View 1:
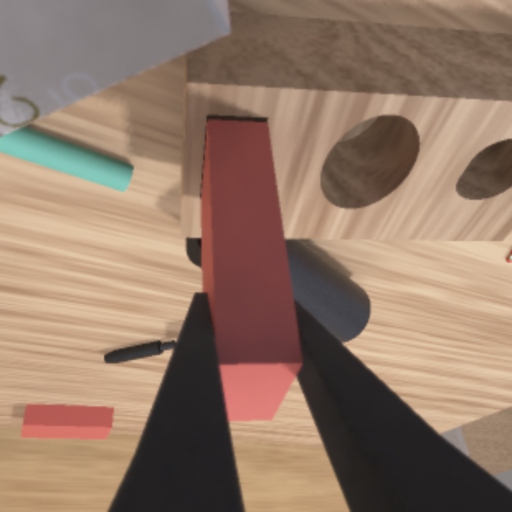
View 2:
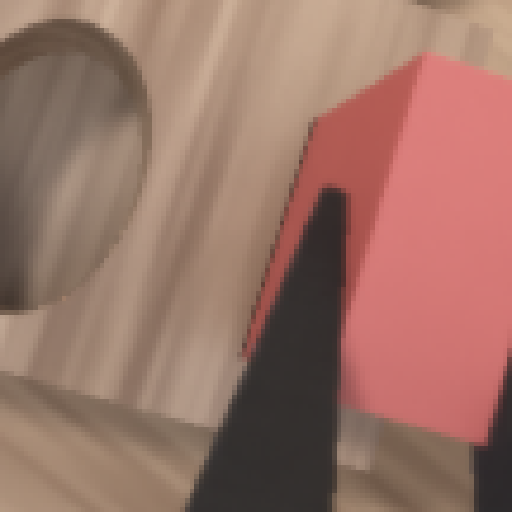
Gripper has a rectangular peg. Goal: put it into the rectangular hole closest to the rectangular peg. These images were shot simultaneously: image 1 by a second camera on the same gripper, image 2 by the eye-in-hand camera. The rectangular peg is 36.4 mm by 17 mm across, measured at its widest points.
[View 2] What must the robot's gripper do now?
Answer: It's lined up and straight, so slide it straight in.
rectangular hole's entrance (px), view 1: [231, 161]
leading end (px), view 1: [231, 166]
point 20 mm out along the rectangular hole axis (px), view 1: [235, 212]
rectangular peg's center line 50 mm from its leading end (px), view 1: [242, 312]
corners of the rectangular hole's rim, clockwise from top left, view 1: [206, 114], [268, 117], [251, 200], [199, 199]
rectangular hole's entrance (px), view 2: [332, 251]
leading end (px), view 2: [334, 252]
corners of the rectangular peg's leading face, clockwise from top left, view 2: [316, 118], [422, 152], [353, 389], [242, 358]
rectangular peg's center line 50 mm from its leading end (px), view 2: [409, 247]
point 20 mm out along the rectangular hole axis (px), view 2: [357, 249]
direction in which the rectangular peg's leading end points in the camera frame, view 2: [-0.24, 0.18, 0.95]
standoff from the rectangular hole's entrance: 2.0 mm
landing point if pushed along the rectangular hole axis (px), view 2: [332, 252]
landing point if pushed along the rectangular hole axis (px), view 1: [231, 161]

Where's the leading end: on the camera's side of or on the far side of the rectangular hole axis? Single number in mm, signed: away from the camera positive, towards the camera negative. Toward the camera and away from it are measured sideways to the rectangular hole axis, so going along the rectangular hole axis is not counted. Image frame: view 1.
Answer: -0.1
